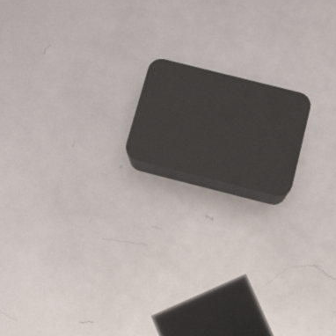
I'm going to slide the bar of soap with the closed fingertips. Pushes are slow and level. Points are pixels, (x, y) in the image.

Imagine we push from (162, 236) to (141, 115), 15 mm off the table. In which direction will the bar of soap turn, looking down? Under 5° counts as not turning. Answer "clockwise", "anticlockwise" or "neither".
clockwise
